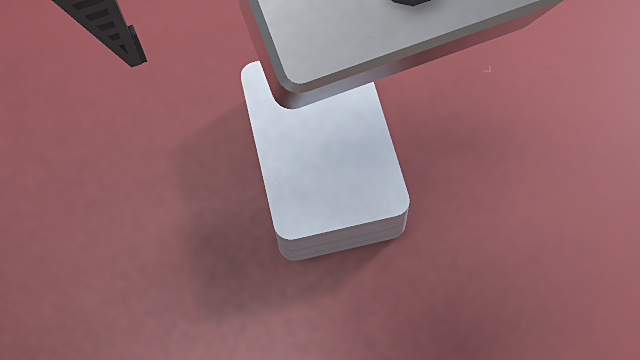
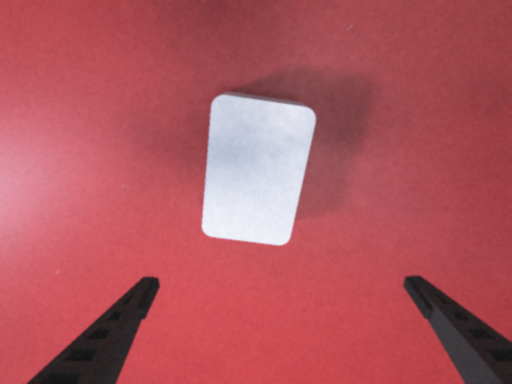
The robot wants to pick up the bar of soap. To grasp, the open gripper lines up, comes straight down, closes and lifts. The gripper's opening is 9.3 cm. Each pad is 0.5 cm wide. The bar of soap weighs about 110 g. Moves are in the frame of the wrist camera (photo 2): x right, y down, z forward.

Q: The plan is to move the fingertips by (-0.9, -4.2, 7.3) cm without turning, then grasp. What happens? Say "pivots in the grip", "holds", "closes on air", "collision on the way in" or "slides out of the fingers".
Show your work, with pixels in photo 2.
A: Open fingertips: (184, 180) and (330, 179)
Their height above the table: 1.6 cm
Way in: clear.
The fingers overlap it by 1.1 cm from their tips.
Width at the pads: 5.8 cm
Once gripped, the pads press on it about 10° from head-on.
Weight: about 110 g
Center of mass: (254, 170), 0.5 cm horizontally from the middle of where it's gripped
The pads can hold that.
Answer: holds

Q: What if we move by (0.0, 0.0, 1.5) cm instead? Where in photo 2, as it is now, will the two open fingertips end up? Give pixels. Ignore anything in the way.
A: (171, 270) and (385, 269)

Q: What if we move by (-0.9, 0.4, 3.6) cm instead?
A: (165, 267) and (348, 267)

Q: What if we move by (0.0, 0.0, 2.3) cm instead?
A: (176, 266) and (377, 265)

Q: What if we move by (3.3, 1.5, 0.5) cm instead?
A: (247, 314) and (481, 314)
